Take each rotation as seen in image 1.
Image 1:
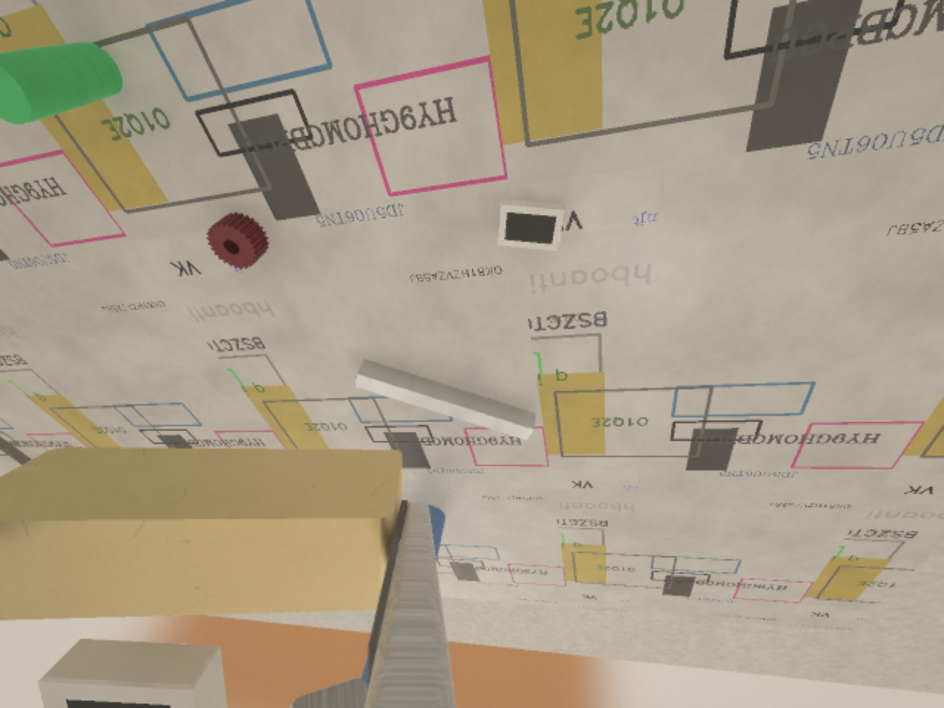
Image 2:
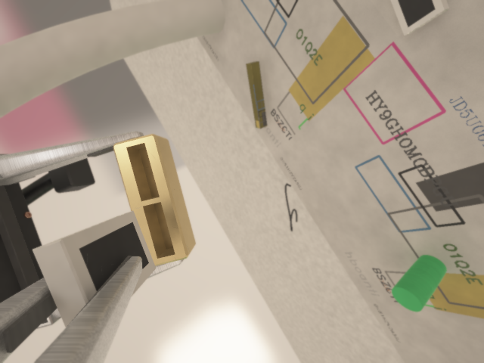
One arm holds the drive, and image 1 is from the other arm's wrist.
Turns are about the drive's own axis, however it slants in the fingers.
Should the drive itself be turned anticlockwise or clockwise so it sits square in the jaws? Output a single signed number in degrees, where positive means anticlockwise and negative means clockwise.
21
